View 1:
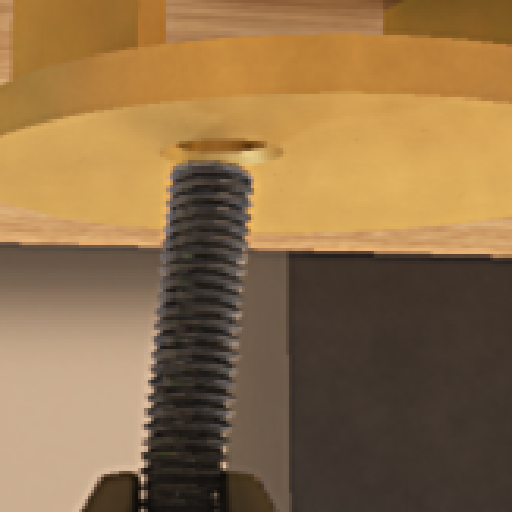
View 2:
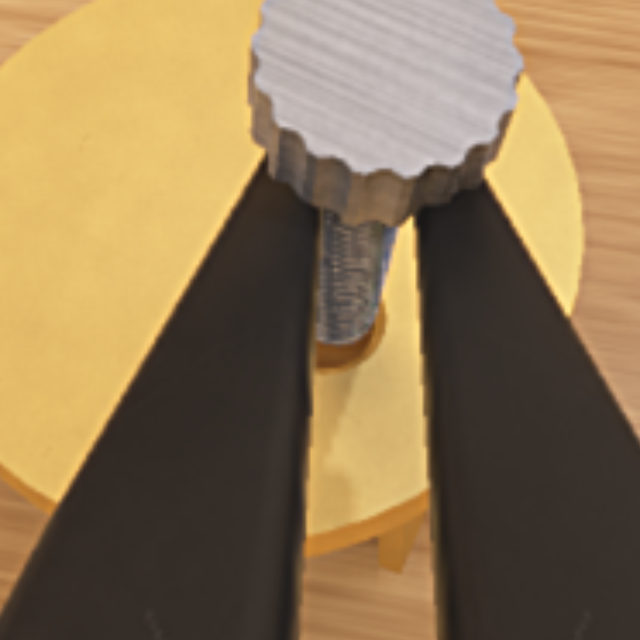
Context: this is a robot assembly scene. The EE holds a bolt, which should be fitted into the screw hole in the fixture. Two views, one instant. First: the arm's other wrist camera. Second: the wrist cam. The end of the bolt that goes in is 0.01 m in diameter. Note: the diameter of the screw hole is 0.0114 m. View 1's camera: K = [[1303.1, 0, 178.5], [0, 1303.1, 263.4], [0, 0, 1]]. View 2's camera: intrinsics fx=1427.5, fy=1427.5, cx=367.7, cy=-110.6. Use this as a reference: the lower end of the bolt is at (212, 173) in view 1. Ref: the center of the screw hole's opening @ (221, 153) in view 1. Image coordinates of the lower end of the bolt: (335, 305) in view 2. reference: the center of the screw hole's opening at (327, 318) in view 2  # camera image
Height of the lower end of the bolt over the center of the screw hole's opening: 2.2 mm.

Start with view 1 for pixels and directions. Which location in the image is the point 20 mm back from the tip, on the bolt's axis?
(196, 344)
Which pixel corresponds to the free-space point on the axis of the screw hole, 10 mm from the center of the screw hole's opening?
(222, 240)
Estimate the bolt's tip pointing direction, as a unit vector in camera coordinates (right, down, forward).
[0.10, -0.96, 0.26]
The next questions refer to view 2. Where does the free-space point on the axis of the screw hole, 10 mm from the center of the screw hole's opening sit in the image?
(325, 274)
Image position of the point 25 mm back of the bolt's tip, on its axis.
(354, 212)
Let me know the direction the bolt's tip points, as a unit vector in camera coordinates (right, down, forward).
[-0.10, 0.62, 0.78]
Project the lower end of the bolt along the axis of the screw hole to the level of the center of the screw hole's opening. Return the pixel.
(335, 315)
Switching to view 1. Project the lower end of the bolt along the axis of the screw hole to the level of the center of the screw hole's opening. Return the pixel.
(212, 154)
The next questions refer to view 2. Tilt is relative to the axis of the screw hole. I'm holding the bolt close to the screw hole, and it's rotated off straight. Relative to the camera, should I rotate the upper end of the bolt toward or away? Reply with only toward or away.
away
